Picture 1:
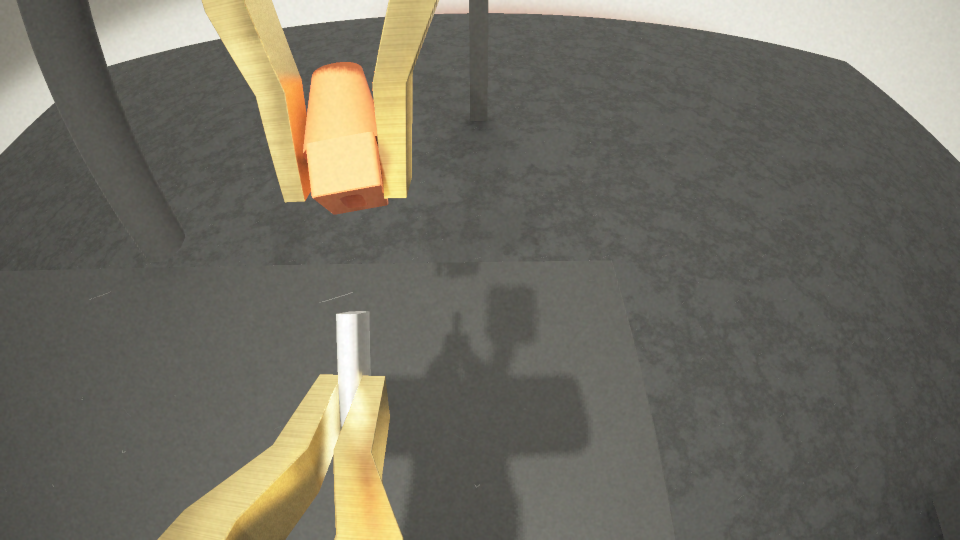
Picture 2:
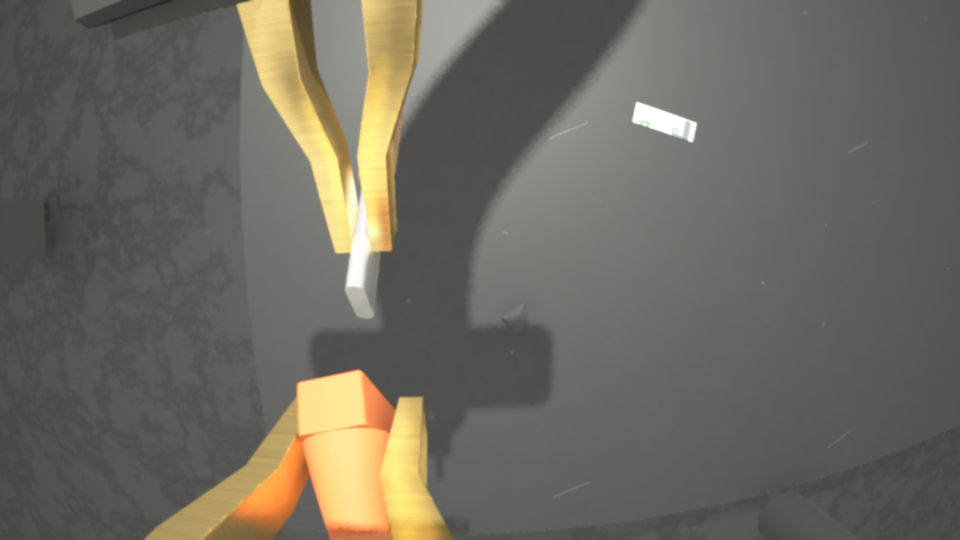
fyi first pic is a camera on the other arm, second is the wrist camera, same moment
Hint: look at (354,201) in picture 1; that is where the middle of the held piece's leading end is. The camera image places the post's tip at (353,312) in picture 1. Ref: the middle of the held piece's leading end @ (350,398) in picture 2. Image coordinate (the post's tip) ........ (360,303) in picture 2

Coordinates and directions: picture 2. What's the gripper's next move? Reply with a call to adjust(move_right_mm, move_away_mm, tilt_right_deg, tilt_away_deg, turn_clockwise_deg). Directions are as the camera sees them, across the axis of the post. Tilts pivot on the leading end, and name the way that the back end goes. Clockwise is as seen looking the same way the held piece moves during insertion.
adjust(0.0, 0.1, -8, 5, 6)
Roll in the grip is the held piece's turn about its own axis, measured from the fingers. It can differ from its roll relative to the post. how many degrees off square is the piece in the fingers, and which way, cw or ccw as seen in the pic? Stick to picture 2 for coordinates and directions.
6.7° ccw
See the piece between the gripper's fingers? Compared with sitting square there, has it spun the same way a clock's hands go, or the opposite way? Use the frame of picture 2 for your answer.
It has spun the opposite way to a clock's hands, by 6.7°.
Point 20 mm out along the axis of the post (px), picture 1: (353,234)
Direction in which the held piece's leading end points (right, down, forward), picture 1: [0.17, 0.98, 0.00]
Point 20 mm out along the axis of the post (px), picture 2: (353,368)
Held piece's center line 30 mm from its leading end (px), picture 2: (361,514)
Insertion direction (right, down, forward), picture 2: [-0.03, -0.82, 0.57]
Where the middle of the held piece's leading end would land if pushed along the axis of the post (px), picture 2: (359,303)
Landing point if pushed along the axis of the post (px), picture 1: (353,312)
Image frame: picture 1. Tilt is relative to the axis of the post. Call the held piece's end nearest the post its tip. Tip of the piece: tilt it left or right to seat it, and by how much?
Left by 9.6°
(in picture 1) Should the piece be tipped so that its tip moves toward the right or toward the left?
Its tip should move toward the left.
